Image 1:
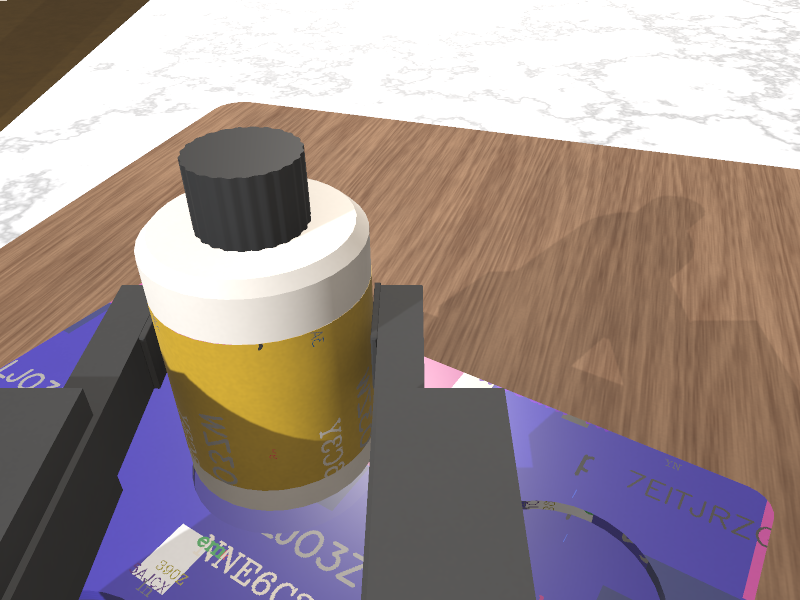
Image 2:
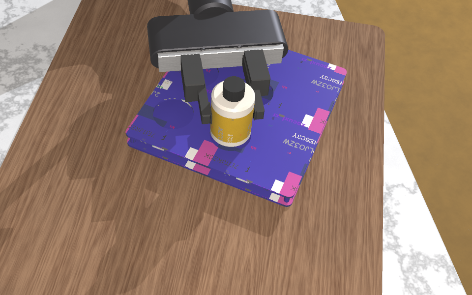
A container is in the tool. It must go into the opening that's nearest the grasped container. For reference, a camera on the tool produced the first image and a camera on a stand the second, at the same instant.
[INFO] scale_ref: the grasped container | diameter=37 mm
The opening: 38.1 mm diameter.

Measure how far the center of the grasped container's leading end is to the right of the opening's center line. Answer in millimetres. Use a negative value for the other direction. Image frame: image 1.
+0.4
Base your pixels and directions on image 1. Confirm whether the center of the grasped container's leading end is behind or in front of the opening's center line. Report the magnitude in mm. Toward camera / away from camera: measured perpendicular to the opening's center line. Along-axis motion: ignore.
behind, 0.2 mm
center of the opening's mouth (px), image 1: [287, 454]
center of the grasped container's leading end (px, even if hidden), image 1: [287, 440]
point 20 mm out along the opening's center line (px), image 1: [276, 382]
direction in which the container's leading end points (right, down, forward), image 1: [0.00, 0.81, 0.59]
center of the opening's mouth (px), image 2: [230, 134]
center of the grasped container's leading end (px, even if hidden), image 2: [230, 131]
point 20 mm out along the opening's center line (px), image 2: [231, 120]
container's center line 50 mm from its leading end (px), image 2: [233, 94]
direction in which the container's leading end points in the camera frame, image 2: [-0.06, 0.60, 0.79]
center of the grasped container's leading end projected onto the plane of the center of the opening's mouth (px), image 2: [230, 134]
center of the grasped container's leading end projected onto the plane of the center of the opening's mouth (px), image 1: [289, 453]
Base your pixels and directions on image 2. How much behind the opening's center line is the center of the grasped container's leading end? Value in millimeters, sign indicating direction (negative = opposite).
-0.3
